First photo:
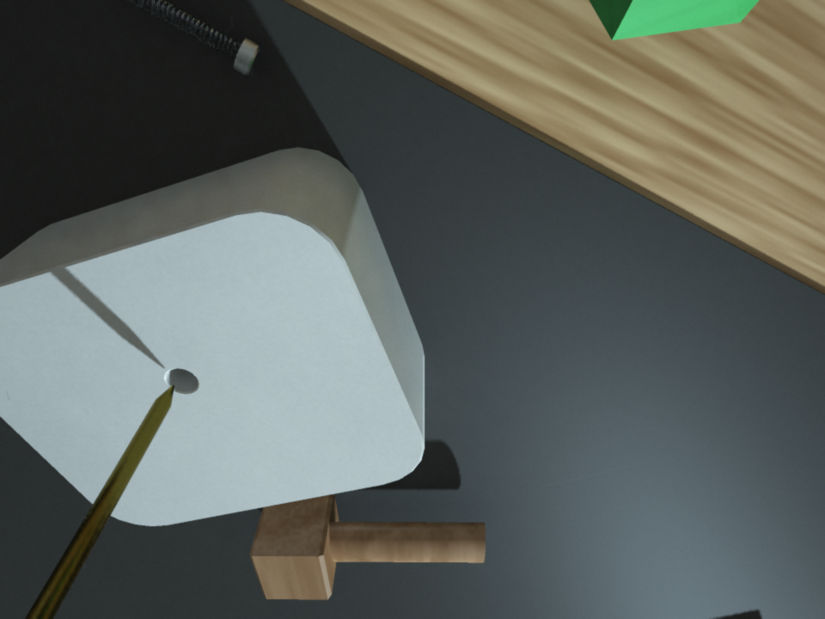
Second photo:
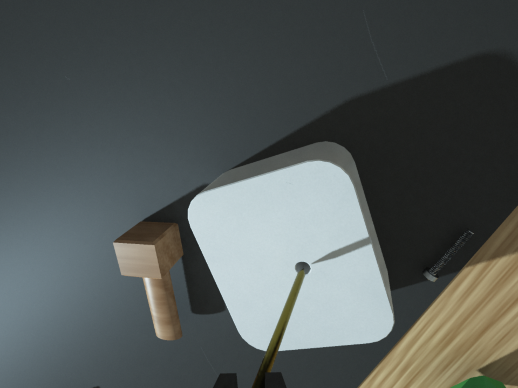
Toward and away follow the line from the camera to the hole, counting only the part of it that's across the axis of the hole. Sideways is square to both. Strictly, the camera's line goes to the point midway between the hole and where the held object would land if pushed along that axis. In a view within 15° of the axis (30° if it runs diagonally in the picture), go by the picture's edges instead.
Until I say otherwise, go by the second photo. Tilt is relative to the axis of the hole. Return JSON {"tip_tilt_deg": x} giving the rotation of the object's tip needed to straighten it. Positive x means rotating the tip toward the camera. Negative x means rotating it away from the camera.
{"tip_tilt_deg": 2}

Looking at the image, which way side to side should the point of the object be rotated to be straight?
Left

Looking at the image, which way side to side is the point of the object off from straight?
Right

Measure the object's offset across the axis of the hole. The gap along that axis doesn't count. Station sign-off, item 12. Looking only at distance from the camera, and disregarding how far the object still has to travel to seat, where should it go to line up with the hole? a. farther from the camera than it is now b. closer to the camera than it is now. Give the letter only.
a
